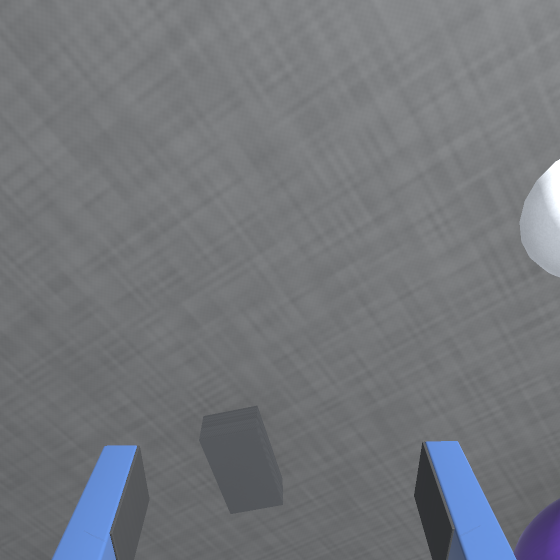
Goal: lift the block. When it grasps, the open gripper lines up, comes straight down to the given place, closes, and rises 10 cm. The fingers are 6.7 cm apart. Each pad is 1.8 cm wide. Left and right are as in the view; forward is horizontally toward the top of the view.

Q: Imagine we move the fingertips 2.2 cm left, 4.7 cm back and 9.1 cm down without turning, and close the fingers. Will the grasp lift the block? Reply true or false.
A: false

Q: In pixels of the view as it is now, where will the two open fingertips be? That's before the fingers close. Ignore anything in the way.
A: [154, 387] and [305, 385]
